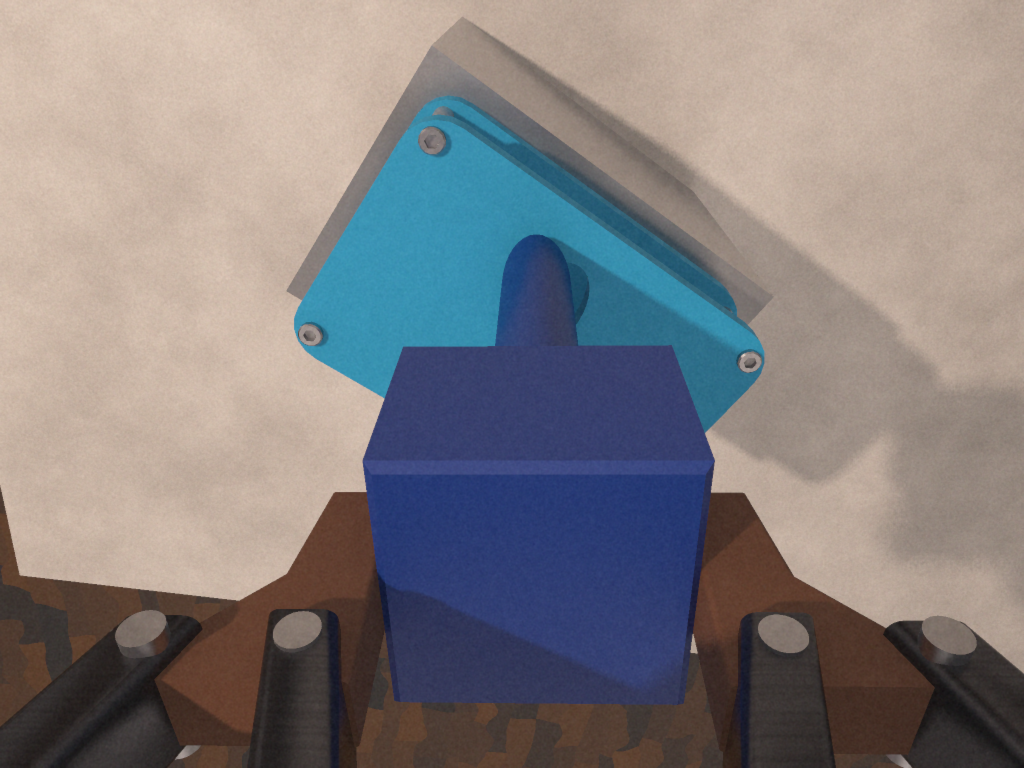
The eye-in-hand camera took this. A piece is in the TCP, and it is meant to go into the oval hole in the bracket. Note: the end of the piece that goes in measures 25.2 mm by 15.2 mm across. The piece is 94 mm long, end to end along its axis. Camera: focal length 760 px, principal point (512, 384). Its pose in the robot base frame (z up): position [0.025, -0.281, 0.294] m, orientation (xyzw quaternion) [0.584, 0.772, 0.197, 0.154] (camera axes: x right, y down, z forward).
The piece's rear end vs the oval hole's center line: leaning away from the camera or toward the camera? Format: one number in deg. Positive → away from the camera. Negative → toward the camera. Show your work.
Tip at (536, 290)
50 mm back along its center line: (536, 402)
If it were straight, that would be at (542, 407)
The difference has a component of 4.7 px toward the camera
At about 5.35 px/mm, that's 4.7 / 5.35 = 0.9 mm
Its rear end leans asin(0.9 / 50) = 1° that way, so its tip points away from the camera
So: -1
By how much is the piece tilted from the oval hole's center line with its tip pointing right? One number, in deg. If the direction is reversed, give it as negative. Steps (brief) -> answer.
Tip at (536, 290)
50 mm back along its center line: (536, 402)
If it were straight, that would be at (542, 407)
The difference has a component of 5.2 px left
At about 6.21 px/mm, that's 5.2 / 6.21 = 0.8 mm
Its rear end leans asin(0.8 / 50) = 1° that way, so its tip points right
So: 1
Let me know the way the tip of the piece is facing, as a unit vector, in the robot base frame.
[0.01, 0.02, -1.00]
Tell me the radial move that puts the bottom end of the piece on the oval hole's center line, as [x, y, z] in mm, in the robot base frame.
[5.6, 3.7, 0.0]
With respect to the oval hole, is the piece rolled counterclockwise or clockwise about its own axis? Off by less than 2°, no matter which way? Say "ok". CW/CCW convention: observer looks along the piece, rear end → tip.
counterclockwise
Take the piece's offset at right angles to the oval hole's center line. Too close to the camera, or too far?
Too close.
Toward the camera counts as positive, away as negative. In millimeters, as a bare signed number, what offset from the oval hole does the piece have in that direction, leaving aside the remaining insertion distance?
6.5
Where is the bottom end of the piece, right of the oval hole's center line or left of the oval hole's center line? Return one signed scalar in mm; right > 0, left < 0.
-1.6
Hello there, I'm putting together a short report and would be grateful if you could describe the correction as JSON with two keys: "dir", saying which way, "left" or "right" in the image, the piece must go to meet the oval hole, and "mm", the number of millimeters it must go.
{"dir": "right", "mm": 1.6}
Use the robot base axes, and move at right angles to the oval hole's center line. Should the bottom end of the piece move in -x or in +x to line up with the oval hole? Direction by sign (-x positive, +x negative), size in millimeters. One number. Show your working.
Move right ≈ 1.6 mm, along [-0.34, 0.94, 0.00]
Move away from the camera ≈ 6.5 mm, along [0.94, 0.34, 0.00]
x: 1.6 × -0.34 + 6.5 × 0.94 = 5.6 mm
So: -5.6
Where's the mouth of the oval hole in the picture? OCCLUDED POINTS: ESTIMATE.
(544, 311)
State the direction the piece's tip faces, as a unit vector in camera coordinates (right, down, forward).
[0.03, -0.47, 0.88]
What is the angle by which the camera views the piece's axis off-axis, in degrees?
21
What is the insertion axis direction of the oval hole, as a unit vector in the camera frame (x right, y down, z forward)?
[0.01, -0.48, 0.87]
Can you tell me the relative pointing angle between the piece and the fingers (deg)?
2
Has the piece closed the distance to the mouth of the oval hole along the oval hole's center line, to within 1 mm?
no
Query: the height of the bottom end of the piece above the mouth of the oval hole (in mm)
3.4
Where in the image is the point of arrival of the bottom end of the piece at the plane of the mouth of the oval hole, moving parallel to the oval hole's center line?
(536, 284)
